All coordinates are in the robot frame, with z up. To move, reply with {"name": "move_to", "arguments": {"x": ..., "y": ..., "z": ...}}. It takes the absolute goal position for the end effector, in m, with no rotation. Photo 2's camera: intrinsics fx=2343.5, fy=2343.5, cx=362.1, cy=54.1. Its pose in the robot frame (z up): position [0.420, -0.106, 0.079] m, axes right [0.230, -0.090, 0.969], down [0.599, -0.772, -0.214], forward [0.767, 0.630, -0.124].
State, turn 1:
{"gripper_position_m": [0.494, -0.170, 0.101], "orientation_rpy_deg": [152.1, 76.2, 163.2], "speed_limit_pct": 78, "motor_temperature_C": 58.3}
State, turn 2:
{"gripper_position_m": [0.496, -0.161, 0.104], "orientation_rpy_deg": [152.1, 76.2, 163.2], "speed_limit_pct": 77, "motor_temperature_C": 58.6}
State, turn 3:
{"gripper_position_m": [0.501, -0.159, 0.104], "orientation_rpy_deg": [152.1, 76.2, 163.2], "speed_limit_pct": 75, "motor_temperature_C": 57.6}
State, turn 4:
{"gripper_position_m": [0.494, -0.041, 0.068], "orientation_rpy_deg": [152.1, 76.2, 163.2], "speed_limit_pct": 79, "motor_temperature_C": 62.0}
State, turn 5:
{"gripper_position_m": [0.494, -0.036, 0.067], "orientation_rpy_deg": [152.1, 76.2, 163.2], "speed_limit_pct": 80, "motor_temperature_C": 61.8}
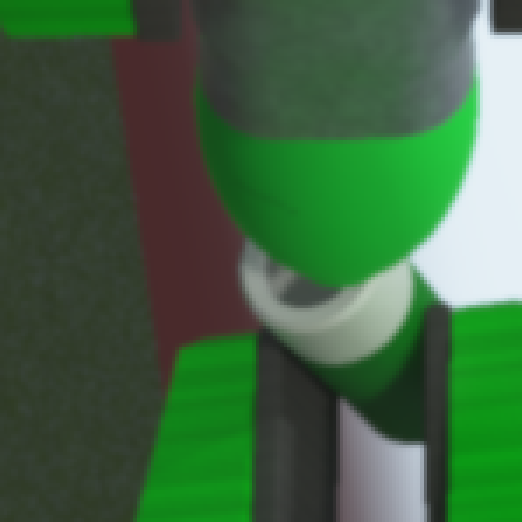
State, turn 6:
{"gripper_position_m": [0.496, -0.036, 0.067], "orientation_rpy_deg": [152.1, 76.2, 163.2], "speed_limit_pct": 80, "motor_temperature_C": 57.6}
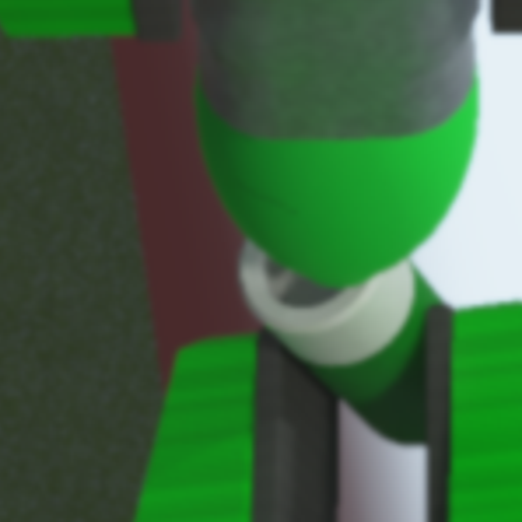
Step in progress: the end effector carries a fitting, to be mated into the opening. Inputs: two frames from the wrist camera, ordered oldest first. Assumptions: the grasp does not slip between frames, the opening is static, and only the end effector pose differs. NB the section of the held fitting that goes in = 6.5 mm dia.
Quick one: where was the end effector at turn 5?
[0.494, -0.036, 0.067]
